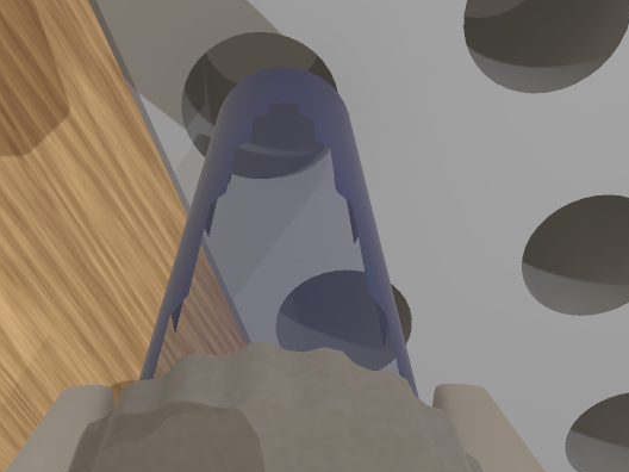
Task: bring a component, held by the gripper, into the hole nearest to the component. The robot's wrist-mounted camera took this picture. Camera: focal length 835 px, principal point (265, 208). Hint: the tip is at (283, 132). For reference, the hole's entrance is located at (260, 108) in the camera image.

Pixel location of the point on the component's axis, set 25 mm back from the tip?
(282, 183)
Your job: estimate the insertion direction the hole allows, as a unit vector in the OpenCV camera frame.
[0.00, -0.49, 0.87]
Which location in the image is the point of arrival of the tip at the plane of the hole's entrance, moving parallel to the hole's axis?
(283, 126)
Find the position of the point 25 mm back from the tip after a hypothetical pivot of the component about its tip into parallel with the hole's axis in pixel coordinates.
(286, 205)
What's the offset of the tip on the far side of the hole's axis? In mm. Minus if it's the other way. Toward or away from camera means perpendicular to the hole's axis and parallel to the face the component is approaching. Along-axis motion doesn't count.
3.1
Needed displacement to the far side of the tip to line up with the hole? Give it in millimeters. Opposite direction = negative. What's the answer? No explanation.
-3.1
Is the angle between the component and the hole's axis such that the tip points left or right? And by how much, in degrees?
Right, 1.2 deg
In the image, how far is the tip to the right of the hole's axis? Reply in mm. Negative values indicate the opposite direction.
3.8
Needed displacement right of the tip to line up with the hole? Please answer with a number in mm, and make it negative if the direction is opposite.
-3.8
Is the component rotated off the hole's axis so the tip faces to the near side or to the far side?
Far side
